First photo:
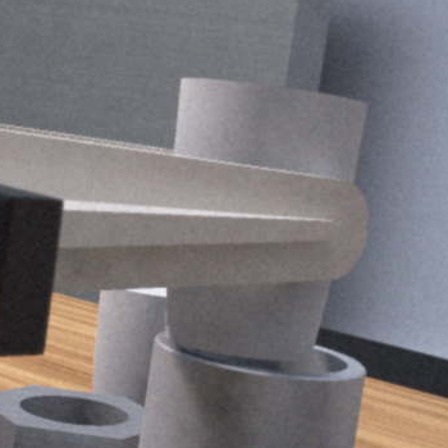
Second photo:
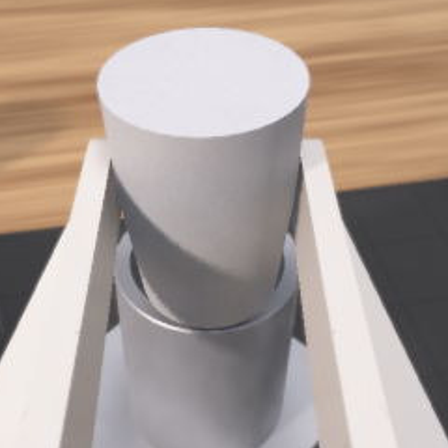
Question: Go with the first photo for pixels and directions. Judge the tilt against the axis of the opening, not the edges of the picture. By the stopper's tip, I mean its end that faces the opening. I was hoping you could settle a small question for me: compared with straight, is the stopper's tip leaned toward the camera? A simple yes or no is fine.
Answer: Yes
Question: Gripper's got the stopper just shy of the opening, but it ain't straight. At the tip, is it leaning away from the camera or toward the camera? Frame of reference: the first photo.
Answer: Toward
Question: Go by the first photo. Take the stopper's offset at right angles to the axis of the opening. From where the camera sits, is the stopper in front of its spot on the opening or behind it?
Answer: in front
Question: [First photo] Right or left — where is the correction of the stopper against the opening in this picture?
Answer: Right
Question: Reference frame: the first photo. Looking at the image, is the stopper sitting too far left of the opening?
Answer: Yes
